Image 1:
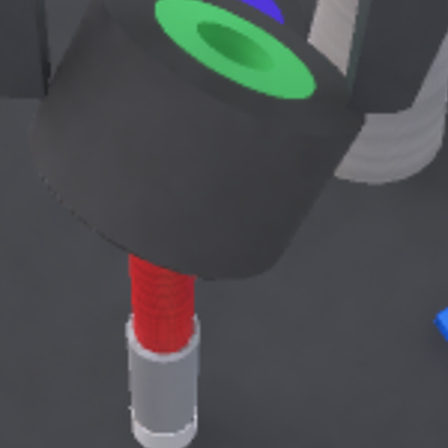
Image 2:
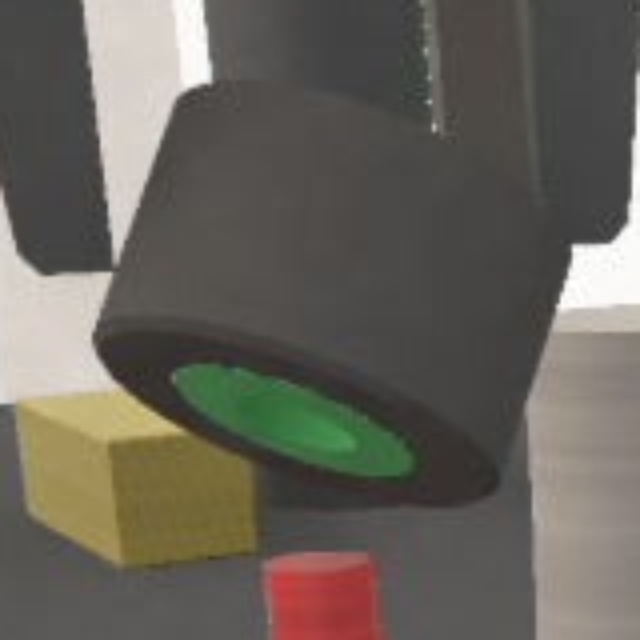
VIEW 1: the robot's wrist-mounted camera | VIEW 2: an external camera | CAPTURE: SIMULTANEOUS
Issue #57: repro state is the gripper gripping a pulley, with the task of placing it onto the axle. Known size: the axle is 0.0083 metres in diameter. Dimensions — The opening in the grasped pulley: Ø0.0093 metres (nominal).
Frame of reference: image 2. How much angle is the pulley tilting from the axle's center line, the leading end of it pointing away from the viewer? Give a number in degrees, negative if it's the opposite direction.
-26

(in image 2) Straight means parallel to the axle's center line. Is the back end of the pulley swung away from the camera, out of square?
Yes

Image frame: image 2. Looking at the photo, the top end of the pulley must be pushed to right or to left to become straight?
left

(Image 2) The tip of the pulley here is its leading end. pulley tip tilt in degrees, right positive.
-23

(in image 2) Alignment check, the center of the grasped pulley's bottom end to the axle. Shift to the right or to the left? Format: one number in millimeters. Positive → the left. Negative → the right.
-1

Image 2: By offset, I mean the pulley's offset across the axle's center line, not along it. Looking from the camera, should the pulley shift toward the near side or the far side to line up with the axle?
Far side

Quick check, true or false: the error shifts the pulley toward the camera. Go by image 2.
True
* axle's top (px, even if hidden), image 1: [162, 232]
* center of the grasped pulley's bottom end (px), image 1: [156, 189]
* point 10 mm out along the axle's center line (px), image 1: [162, 183]
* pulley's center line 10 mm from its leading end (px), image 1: [195, 118]
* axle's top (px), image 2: [316, 561]
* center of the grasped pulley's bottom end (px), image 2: [295, 424]
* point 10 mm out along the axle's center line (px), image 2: [303, 432]
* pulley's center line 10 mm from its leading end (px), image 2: [336, 304]
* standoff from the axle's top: 11 mm
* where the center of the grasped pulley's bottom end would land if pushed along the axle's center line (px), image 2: [309, 566]
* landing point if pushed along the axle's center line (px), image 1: [156, 242]
